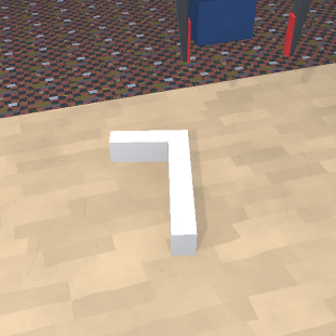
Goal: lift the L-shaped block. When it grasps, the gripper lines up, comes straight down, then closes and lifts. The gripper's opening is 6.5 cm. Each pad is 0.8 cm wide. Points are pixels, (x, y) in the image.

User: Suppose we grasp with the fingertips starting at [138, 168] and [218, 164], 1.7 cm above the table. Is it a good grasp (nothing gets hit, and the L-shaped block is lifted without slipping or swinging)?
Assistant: Yes.
